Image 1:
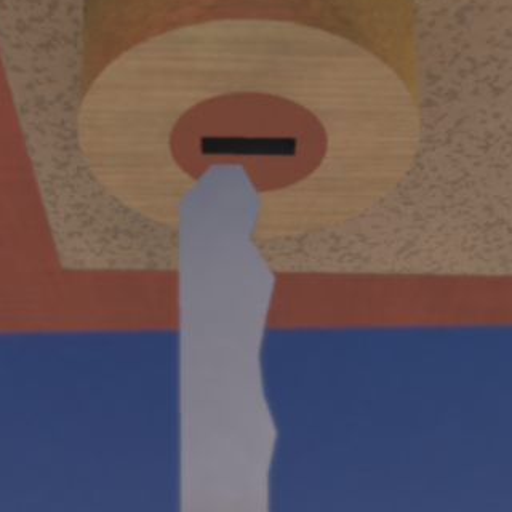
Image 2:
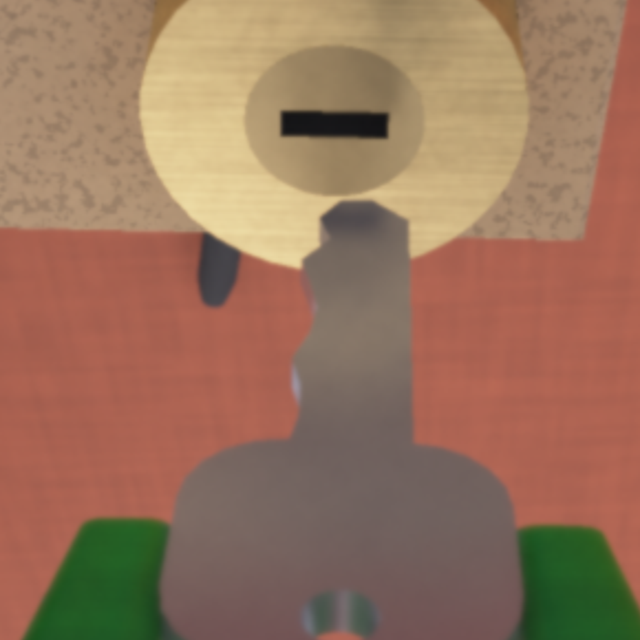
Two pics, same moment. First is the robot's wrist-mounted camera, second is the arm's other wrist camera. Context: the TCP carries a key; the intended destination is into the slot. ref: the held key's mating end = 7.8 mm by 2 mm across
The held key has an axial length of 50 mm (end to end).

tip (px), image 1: (226, 169)
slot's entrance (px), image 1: (248, 145)
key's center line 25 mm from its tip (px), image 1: (229, 472)
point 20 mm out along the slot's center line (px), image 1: (246, 356)
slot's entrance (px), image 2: (334, 124)
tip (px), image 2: (356, 211)
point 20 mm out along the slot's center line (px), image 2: (331, 302)
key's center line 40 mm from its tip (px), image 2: (343, 557)
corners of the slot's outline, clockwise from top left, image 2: (280, 109), (389, 112), (388, 138), (280, 136)
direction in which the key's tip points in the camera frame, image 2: [0.02, -0.61, 0.79]
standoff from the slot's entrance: 5.3 mm
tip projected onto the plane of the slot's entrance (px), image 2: (356, 168)
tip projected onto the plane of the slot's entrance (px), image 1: (227, 114)
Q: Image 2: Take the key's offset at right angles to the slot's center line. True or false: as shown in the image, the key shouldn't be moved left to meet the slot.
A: False
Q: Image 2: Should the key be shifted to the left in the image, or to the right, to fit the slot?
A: It should be shifted to the left.
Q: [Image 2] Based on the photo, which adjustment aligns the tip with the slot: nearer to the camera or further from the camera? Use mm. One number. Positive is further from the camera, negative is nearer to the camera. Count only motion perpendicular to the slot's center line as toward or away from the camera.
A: -4.1
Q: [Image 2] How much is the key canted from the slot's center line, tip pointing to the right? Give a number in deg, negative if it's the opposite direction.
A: 1.2
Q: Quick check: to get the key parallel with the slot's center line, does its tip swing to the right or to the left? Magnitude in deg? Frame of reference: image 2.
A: left, 1.2°
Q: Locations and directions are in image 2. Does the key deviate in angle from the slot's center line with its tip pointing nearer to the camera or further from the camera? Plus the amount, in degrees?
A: further, 11.4°
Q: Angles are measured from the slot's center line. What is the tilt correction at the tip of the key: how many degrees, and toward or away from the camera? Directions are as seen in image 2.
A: 11.4° toward the camera
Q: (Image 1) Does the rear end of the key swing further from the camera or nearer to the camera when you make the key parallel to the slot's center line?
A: nearer
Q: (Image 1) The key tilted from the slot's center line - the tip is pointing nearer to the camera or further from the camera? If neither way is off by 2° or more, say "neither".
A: nearer
